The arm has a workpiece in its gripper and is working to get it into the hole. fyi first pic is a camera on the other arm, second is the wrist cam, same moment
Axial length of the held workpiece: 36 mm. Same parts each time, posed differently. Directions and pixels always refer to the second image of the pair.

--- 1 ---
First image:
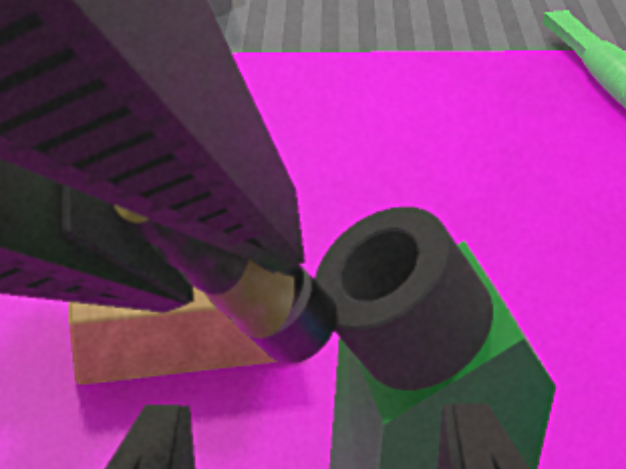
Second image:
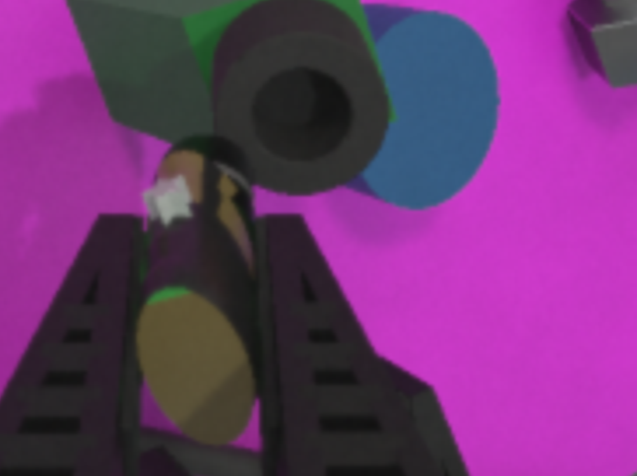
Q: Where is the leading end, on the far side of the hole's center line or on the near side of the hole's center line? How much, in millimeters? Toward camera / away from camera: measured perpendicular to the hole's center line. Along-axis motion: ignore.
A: Far side, 6.2 mm

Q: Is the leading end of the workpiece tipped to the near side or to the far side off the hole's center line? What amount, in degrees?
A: Near side, 3°
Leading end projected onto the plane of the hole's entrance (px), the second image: (205, 173)
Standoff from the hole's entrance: 0.5 mm

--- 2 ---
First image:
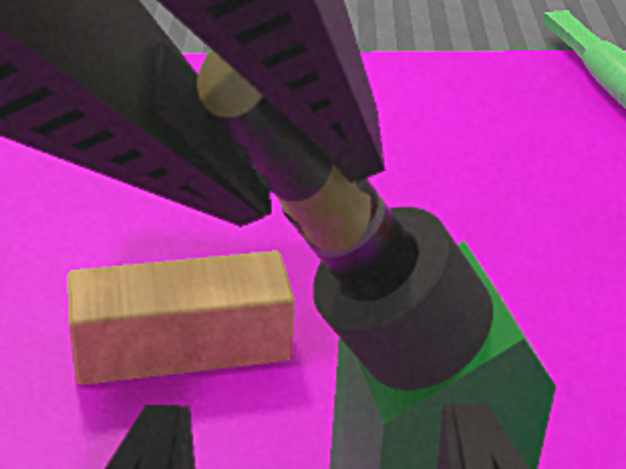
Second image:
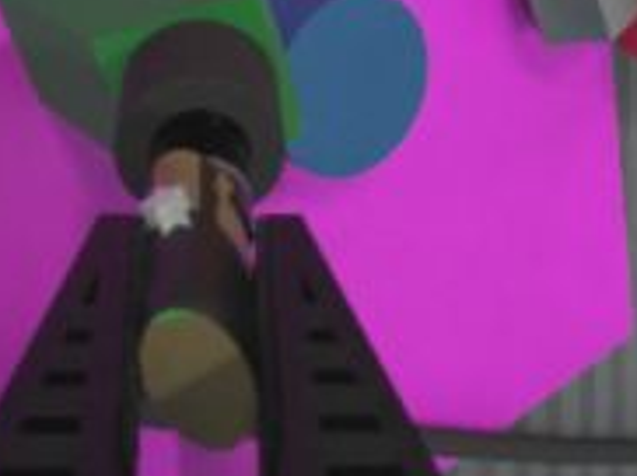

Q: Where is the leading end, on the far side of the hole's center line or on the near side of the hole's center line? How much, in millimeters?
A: 0.0 mm

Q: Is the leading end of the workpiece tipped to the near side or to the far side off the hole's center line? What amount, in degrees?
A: 0°
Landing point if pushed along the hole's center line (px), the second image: (199, 154)
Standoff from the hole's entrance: 2.0 mm
